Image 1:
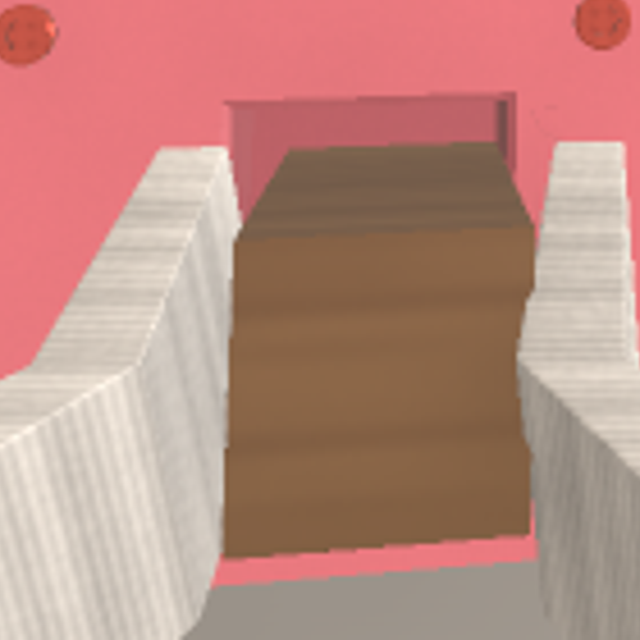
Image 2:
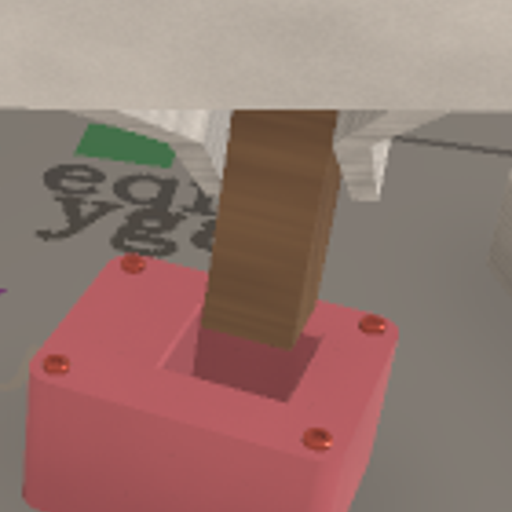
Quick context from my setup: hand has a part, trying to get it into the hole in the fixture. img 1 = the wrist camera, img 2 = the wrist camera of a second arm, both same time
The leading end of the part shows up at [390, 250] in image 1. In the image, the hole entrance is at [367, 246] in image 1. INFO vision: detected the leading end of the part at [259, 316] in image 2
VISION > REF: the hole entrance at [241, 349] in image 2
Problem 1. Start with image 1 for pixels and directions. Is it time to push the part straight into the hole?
Yes. It's lined up and straight, so guide it straight in.
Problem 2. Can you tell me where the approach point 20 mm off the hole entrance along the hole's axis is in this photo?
[361, 283]
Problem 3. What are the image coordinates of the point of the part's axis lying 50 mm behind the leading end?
[383, 365]
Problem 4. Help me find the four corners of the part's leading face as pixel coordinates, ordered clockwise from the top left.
[288, 148], [495, 141], [491, 350], [281, 363]
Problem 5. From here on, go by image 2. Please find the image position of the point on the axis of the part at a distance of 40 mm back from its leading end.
[290, 131]
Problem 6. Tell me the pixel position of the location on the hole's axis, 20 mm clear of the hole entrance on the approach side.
[255, 264]
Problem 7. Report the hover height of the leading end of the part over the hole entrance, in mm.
8.2 mm
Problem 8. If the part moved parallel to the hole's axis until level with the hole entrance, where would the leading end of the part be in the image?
[253, 350]
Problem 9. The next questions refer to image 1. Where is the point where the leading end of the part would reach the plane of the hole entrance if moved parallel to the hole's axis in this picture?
[391, 236]
